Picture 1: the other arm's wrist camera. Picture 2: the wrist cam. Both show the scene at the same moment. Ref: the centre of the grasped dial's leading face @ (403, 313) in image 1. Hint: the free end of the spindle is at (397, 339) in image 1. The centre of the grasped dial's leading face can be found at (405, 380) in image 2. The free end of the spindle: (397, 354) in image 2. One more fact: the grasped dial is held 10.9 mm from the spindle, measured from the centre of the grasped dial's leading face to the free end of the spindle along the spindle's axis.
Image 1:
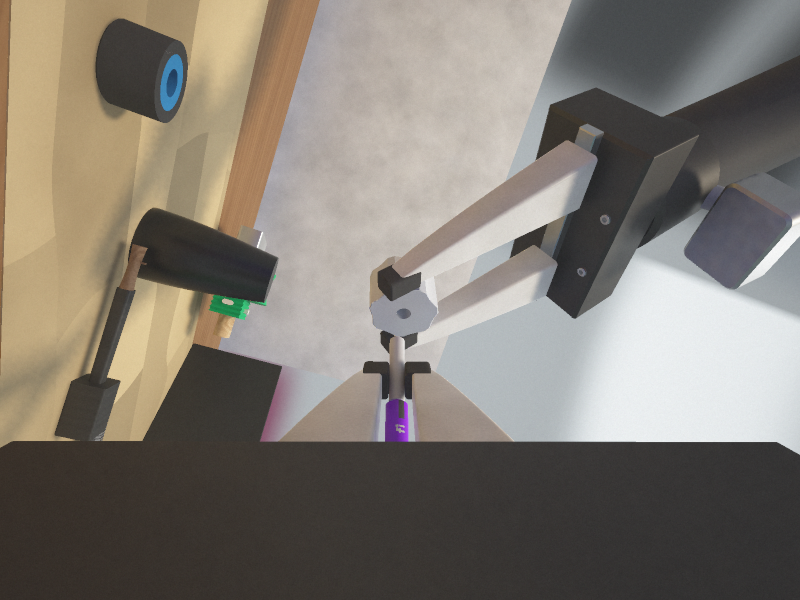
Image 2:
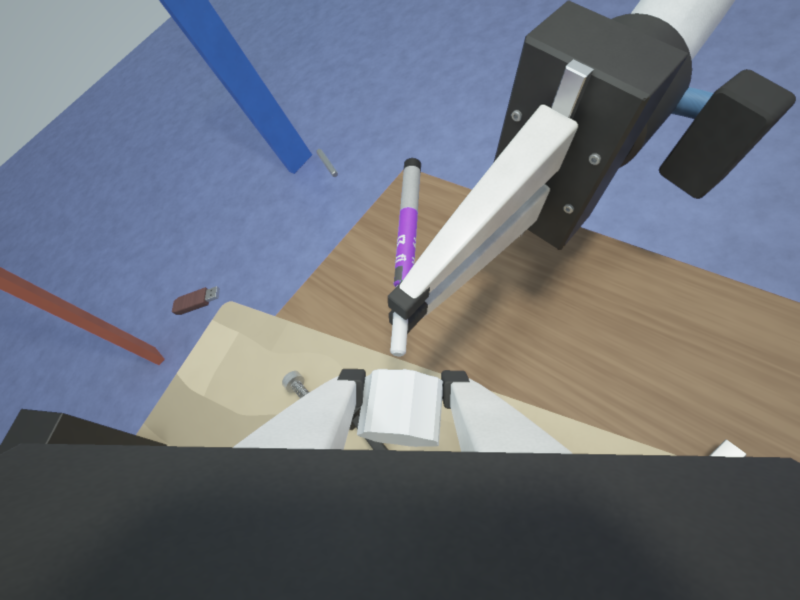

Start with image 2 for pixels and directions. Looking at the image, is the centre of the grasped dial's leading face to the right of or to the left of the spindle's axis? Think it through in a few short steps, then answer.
Leading end at (405, 380), spindle at (397, 354)
Gap along the axis ≈ 10.9 mm
Pushed straight on, it lands at (407, 352)
Its miss has a component of 9.1 px to the right
Scale that way ≈ 2.61 px/mm
Offset = 9.1 / 2.61 = 3.5 mm
Answer: right

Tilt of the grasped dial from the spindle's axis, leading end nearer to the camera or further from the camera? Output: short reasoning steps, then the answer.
Leading end at (405, 380)
20 mm back along its center line: (398, 436)
If it were straight, that would be at (401, 436)
The difference has a component of 0.3 px further from the camera
At about 0.5 px/mm, that's 0.3 / 0.5 = 0.6 mm
Its rear end leans asin(0.6 / 20) = 2° that way, so its leading end points nearer to the camera
Answer: nearer

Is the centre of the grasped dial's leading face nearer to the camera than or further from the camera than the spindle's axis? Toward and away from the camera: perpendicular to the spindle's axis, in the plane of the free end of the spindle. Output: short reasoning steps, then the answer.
Image 2: leading end at (405, 380), spindle at (397, 354)
Image 1: leading end at (403, 313), spindle at (397, 339)
Let g be the gap along the axis, d the offset away from image 2's camera, and s the offset to the right in image 2
s ≈ 3.5 mm
In image 2 it looks 9.3 mm out along the axis: 0.94 g + 0.34 d = 9.3
In image 1 it looks 2.7 mm across the axis (right is positive): -1.0 d - 0.02 s = 2.7
Solving: g = 10.9 mm, d = -2.8 mm
Answer: nearer

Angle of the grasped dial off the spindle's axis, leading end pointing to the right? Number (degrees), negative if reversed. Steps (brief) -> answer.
Leading end at (405, 380)
20 mm back along its center line: (398, 436)
If it were straight, that would be at (401, 436)
The difference has a component of 2.5 px to the left
At about 2.87 px/mm, that's 2.5 / 2.87 = 0.9 mm
Its rear end leans asin(0.9 / 20) = 3° that way, so its leading end points to the right
Answer: 3
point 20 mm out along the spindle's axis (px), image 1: (397, 303)
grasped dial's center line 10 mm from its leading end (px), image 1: (402, 297)
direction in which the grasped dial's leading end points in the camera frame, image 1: [0.03, 0.69, -0.73]
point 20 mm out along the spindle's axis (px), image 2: (393, 406)
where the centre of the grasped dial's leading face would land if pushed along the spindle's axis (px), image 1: (403, 333)

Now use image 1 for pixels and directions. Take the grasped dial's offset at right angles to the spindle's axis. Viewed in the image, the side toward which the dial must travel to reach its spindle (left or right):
Left
